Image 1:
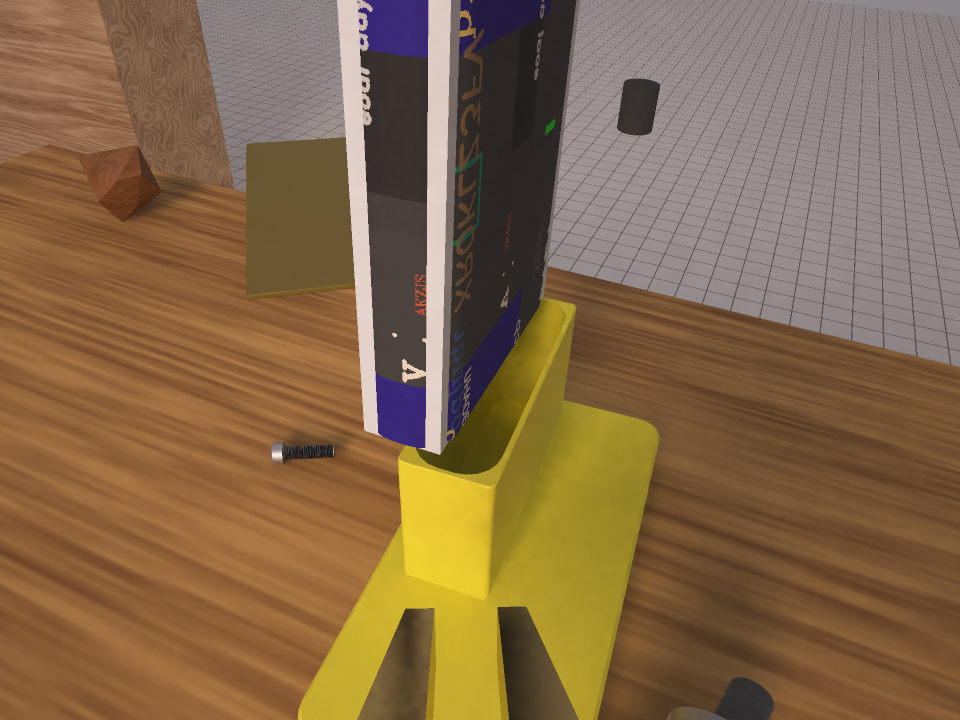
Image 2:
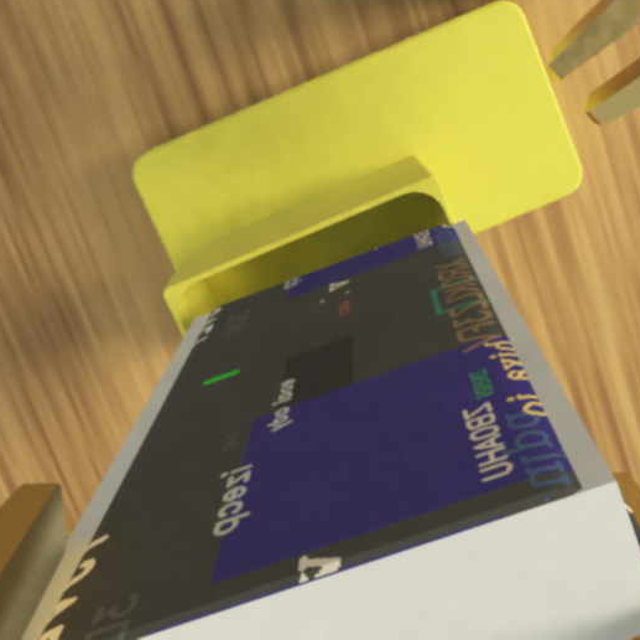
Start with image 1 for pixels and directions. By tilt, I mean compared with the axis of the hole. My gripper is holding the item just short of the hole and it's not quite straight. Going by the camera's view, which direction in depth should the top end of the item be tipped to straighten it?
Toward the camera
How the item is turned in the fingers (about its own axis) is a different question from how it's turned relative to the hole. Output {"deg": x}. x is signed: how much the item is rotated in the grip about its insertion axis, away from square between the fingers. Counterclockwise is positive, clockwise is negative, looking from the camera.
{"deg": 21}
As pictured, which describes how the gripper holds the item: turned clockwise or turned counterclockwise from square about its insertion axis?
It's held turned counterclockwise from square.
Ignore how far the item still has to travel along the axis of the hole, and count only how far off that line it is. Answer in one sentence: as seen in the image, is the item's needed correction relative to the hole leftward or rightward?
Its needed correction is rightward.
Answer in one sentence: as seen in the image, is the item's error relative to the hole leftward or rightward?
Its error is leftward.
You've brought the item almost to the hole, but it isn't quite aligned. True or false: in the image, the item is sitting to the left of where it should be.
True
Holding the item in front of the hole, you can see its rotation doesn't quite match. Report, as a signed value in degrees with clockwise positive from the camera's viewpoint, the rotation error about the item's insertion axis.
+2 degrees
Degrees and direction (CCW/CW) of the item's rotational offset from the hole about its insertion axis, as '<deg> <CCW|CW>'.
2 CW
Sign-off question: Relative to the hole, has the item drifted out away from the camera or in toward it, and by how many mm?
In toward the camera, 1.9 mm
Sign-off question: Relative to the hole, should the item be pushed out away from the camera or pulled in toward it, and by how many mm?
Out away from the camera, 1.9 mm
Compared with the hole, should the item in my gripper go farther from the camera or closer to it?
It should go farther from the camera.
